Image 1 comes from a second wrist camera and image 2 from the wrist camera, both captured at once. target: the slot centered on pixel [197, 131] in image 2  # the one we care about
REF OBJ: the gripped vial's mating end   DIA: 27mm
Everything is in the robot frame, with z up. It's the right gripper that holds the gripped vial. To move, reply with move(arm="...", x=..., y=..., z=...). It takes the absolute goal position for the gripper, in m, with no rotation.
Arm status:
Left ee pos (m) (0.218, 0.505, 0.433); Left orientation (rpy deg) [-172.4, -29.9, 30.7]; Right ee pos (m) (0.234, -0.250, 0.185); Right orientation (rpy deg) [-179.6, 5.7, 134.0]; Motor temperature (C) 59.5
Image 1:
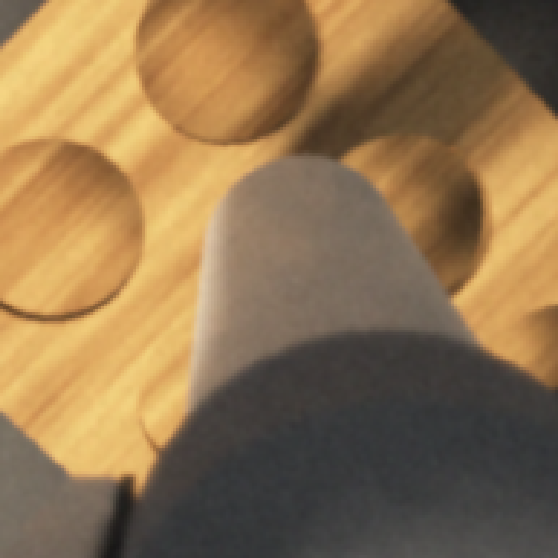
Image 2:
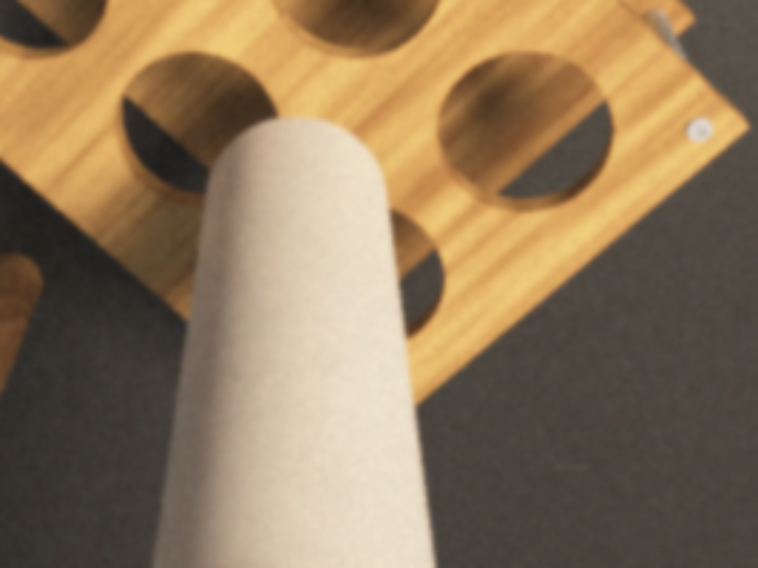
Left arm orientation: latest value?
[-172.4, -29.9, 30.7]

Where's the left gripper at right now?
(0.218, 0.505, 0.433)

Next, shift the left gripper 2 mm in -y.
move(arm="left", x=0.218, y=0.503, z=0.433)
